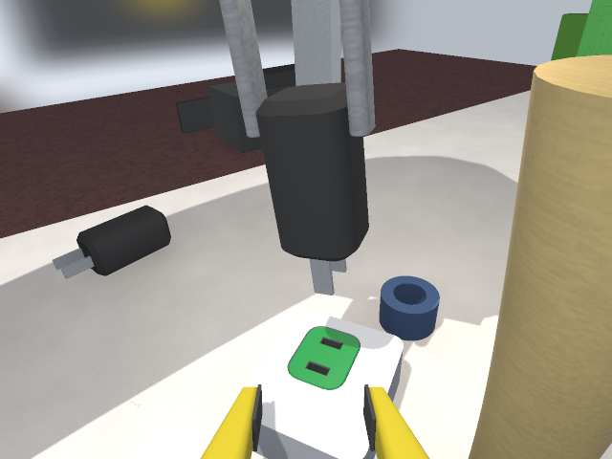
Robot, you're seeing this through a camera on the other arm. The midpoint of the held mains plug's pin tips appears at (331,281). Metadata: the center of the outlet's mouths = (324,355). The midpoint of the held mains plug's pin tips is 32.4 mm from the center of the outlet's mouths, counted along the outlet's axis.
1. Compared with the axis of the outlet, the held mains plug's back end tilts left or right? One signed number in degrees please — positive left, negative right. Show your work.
Tip at (331,281)
50 mm back along its center line: (312,133)
If it were straight, that would be at (328,134)
The difference has a component of 16.1 px left
At about 3.72 px/mm, that's 16.1 / 3.72 = 4.3 mm
Its back end leans asin(4.3 / 50) = 5° that way, so its tip points right
Answer: 5

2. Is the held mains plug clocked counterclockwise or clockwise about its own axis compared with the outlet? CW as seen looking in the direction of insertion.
counterclockwise

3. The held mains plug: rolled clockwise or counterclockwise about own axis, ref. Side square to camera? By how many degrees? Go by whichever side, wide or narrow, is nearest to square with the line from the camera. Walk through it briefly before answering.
Across its tip, its midline runs from (322,280) to (340,283)
Square to the camera, that would run from (321,282) to (340,280)
So it's rolled about 24° clockwise
Answer: 24 deg clockwise

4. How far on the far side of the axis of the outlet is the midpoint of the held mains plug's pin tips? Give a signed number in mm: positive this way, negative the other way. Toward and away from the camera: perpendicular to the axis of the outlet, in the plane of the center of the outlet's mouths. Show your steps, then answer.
Tip at (331,281), outlet at (324,355)
Gap along the axis ≈ 32.4 mm
Pushed straight in, it lands at (332,349)
Its miss has a component of 5.4 px farther from the camera
Scale that way ≈ 2.12 px/mm
Offset = 5.4 / 2.12 = 2.5 mm
Answer: 2.5

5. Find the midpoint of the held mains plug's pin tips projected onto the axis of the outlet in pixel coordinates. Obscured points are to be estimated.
(322,286)

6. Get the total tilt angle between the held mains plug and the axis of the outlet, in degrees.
6
